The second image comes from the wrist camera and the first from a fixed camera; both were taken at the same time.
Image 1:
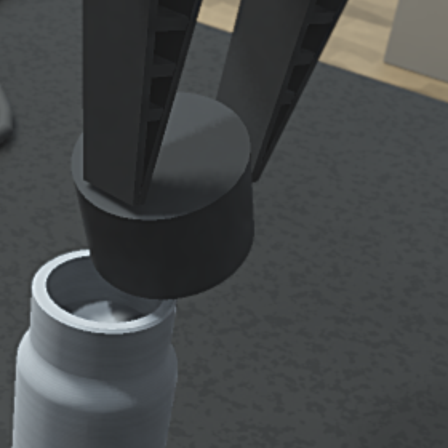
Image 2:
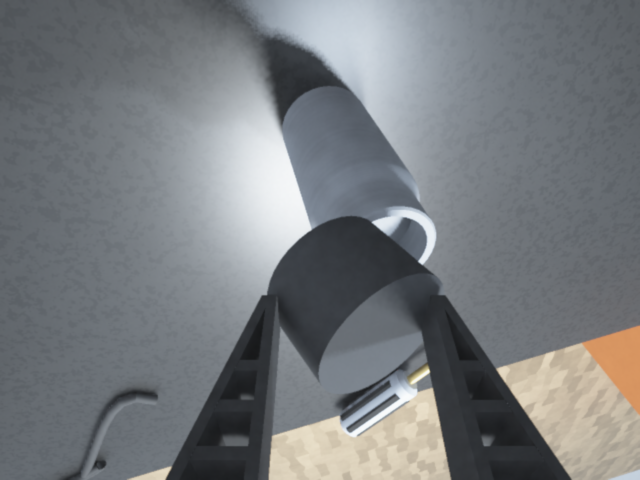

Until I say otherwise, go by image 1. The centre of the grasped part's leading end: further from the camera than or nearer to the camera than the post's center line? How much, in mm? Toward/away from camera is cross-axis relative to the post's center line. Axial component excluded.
further, 13.0 mm
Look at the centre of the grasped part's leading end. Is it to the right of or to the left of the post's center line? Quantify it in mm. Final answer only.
right, 12.2 mm
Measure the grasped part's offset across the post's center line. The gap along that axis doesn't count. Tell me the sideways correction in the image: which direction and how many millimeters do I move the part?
Left, 12.2 mm
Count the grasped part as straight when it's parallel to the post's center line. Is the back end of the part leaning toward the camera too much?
Yes
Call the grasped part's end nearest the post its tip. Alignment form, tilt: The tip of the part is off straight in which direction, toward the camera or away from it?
The tip is off straight by 17° away from the camera.
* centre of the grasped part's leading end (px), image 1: (170, 236)
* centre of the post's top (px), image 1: (105, 287)
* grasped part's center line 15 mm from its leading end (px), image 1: (163, 185)
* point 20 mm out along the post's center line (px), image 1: (114, 202)
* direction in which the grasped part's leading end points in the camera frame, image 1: [0.18, 0.54, 0.82]
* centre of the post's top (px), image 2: (385, 251)
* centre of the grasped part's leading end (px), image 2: (327, 273)
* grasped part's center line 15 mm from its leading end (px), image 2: (362, 311)
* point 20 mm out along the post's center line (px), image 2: (411, 307)
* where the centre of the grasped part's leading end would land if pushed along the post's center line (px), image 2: (322, 257)
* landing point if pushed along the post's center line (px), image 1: (167, 260)
